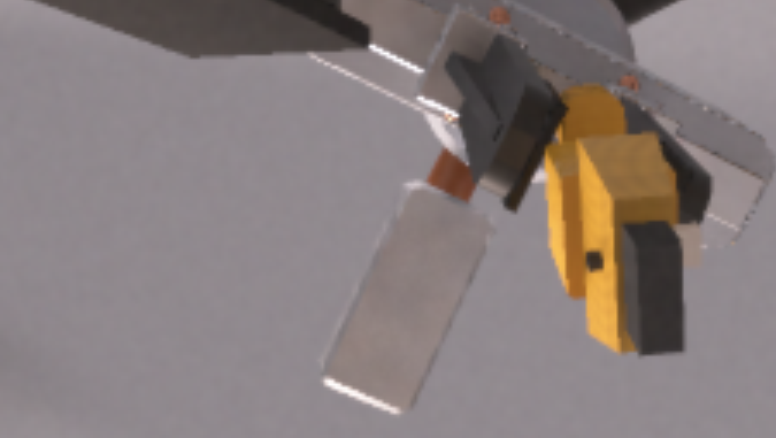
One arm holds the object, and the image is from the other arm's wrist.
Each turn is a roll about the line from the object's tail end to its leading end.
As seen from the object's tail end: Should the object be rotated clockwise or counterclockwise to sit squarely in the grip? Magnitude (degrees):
30° counterclockwise
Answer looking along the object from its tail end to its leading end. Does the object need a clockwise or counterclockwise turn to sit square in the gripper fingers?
Counterclockwise
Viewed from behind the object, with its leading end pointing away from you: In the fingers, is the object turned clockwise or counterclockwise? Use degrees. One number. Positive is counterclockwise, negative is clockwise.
-30
